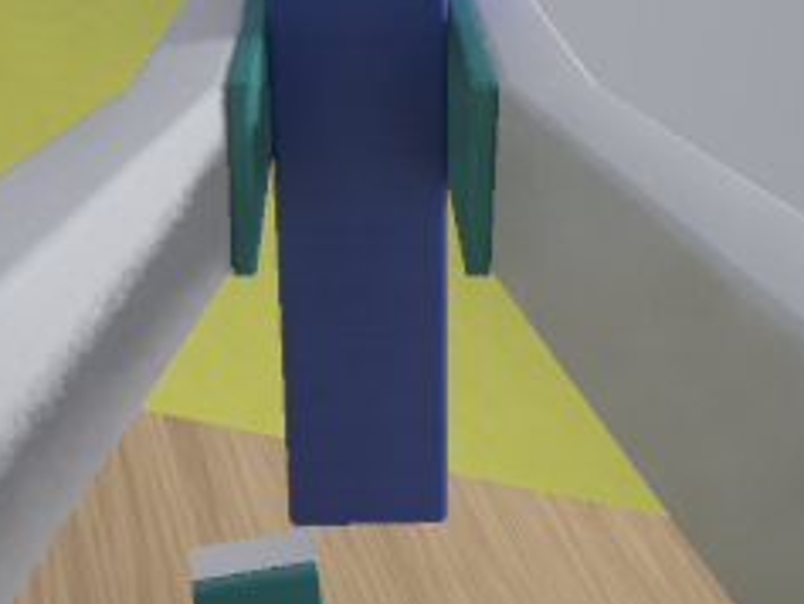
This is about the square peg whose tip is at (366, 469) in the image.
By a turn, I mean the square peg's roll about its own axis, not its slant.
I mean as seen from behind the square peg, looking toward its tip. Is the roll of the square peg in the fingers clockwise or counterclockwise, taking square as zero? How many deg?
0°
